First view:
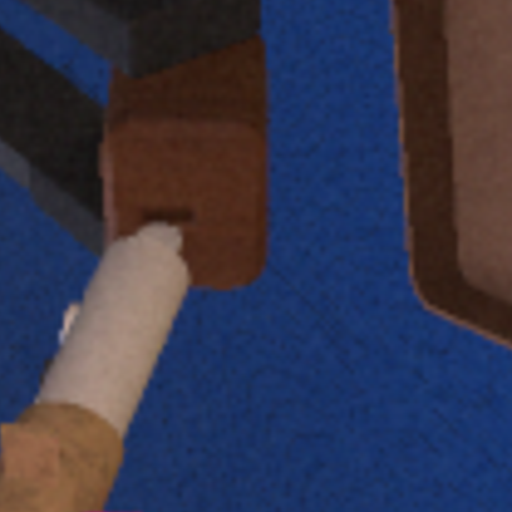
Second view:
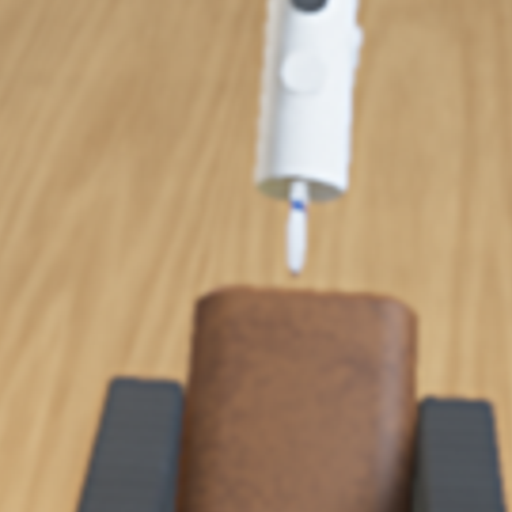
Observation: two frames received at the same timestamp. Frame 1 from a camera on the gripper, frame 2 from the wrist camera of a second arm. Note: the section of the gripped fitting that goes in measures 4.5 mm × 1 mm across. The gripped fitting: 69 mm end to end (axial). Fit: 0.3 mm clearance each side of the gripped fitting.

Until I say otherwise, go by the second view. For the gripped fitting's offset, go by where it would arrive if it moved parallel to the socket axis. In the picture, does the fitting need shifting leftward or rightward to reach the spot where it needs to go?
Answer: It needs shifting rightward.
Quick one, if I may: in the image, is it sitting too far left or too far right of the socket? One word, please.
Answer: left
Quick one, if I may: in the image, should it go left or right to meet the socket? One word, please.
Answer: right
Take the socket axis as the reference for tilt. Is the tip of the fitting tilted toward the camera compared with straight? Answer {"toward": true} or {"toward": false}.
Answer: {"toward": false}
